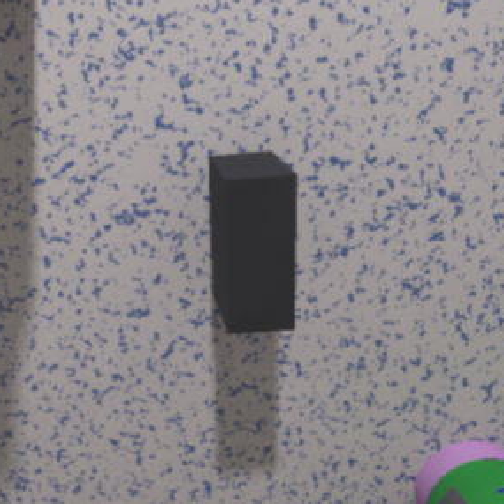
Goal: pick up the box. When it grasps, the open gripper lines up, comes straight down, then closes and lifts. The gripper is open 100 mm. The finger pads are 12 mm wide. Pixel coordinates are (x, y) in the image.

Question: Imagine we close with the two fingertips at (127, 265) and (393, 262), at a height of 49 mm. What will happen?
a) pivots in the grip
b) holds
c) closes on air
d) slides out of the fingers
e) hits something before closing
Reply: c
